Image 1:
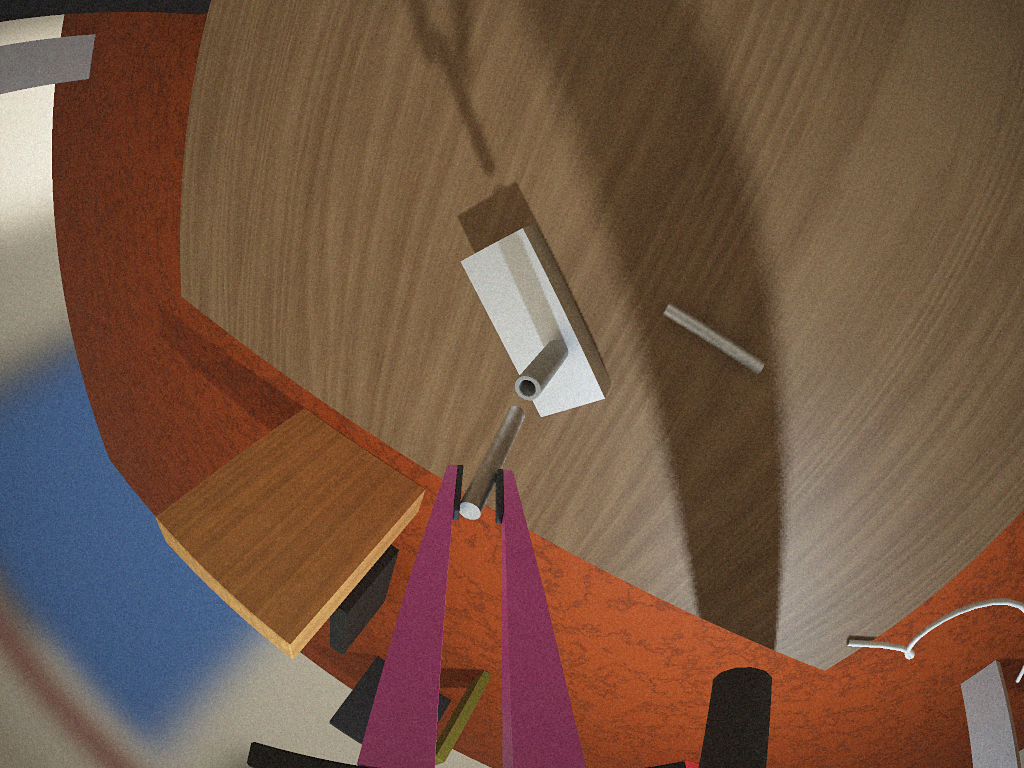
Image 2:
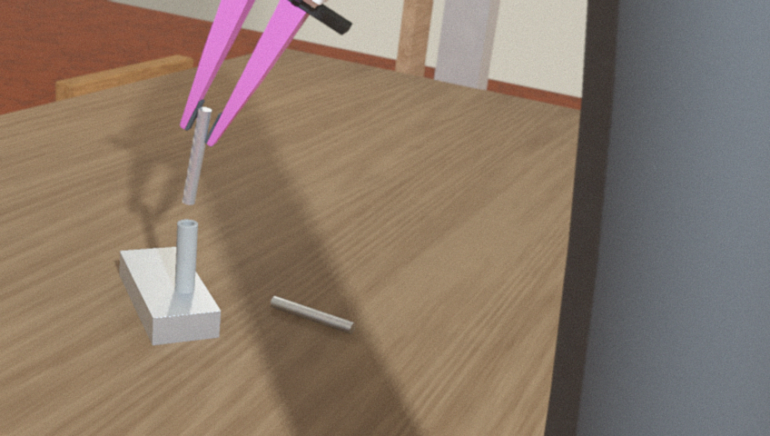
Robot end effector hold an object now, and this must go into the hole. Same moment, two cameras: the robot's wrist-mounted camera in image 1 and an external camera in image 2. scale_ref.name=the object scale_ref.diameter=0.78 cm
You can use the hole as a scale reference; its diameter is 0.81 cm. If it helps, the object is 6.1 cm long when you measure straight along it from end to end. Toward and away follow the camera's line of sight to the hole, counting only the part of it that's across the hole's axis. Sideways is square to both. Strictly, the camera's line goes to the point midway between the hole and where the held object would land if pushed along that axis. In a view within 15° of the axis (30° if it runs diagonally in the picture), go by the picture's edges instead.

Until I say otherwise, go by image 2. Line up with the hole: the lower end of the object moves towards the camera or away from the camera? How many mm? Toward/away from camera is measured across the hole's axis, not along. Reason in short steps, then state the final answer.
Image 2: leading end at (188, 202), hole at (187, 223)
Image 1: leading end at (516, 413), hole at (527, 388)
Let g be the gap along the axis, d the offset away from image 2's camera, and s the offset to the right in image 2
s ≈ -0.1 mm
In image 2 it looks 12.9 mm out along the axis: 0.93 g + 0.38 d = 12.9
In image 1 it looks 11.4 mm out along the axis: 0.56 g - 0.57 d - 0.6 s = 11.4
Solving: g = 15.7 mm, d = -4.5 mm
So: Away, 4.5 mm
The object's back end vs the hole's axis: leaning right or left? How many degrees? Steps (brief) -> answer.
Leading end at (188, 202)
50 mm back along its center line: (202, 126)
If it were straight, that would be at (191, 123)
The difference has a component of 10.2 px right
At about 1.72 px/mm, that's 10.2 / 1.72 = 5.9 mm
Its back end leans asin(5.9 / 50) = 7° that way, so its leading end points left
So: Right, 7°
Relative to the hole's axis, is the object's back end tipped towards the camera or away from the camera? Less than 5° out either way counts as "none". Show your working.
Leading end at (188, 202)
50 mm back along its center line: (202, 126)
If it were straight, that would be at (191, 123)
The difference has a component of 1.2 px towards the camera
At about 0.47 px/mm, that's 1.2 / 0.47 = 2.6 mm
Its back end leans asin(2.6 / 50) = 3° that way, so its leading end points away from the camera
So: none
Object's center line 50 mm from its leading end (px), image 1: (479, 489)
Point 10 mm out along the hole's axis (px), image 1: (518, 398)
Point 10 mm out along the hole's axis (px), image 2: (188, 208)
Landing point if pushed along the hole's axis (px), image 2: (187, 225)
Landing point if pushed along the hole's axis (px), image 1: (529, 397)
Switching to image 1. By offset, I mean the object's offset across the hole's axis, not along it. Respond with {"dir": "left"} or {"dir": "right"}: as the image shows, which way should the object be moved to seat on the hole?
{"dir": "left"}
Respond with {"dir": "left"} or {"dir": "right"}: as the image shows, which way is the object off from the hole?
{"dir": "right"}
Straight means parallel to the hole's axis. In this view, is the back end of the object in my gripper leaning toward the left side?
No
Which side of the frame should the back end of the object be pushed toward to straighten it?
Left
